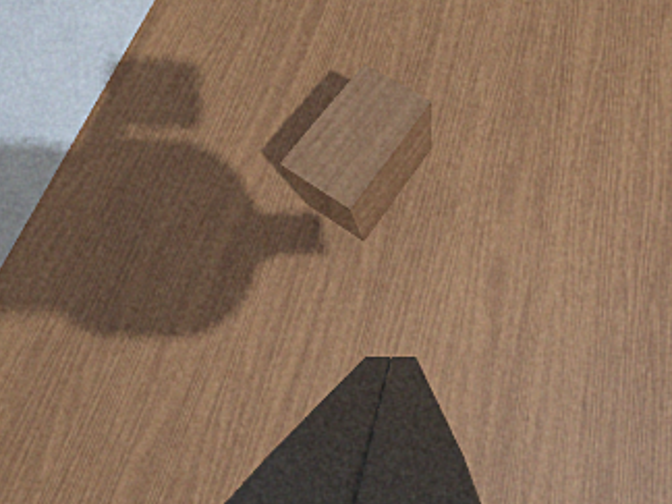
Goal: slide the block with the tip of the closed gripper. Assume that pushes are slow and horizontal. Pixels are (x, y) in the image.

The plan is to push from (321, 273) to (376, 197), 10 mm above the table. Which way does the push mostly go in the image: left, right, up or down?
up

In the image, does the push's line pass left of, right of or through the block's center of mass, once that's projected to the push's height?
Right of it

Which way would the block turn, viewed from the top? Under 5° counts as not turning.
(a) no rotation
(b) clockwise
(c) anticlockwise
c
